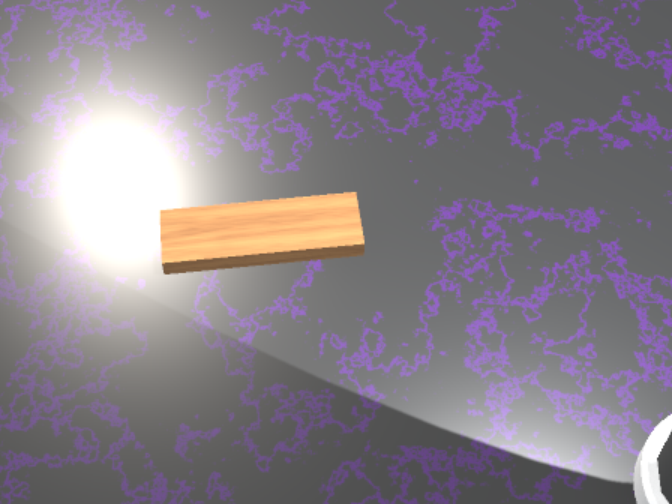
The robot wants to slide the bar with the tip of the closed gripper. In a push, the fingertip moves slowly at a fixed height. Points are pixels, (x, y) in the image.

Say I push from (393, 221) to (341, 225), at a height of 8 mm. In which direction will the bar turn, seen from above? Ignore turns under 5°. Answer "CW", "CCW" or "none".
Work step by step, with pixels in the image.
In the image, it goes mostly left.
The center of mass is at (261, 232).
The push's line passes through the center of mass.
Pushing left, through the center of mass, slides it with almost no turn.
Answer: none
